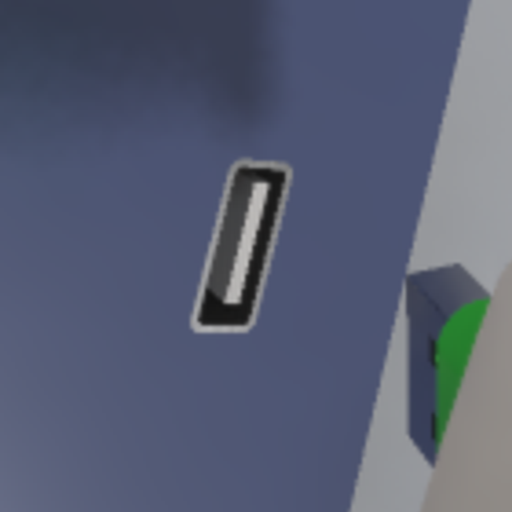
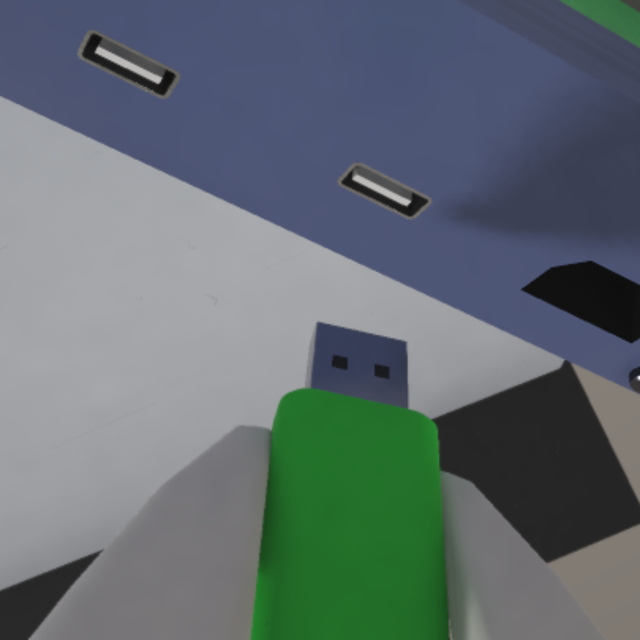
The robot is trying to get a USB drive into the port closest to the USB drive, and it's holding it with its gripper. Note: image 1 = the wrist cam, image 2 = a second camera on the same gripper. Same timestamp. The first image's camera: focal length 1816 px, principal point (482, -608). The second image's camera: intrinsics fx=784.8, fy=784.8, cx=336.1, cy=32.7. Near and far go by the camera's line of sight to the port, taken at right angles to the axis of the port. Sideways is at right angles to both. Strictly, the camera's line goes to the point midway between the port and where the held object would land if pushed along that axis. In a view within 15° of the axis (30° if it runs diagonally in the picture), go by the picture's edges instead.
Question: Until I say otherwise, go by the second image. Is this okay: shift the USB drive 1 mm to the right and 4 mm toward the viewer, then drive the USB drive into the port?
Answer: Not yet. Swing the USB drive's back end 3 degrees to the left and 11 degrees away from the viewer, pivoting on its leading end. Roll it 17 degrees clockwise, as seen from its back end. Then make that move, and push it straight in.
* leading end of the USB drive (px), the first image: (434, 348)
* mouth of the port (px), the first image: (242, 246)
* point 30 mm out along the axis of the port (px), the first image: (445, 409)
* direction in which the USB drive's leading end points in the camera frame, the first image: [-0.40, 0.03, 0.91]
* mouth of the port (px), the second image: (384, 191)
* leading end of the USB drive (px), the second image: (358, 341)
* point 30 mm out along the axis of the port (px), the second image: (364, 386)
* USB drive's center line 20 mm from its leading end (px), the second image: (351, 492)
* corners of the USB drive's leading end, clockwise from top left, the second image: (316, 319), (407, 340), (398, 363), (309, 343)
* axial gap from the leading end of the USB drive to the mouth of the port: 22 mm
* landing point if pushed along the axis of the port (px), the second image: (373, 209)
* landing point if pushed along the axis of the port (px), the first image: (289, 238)
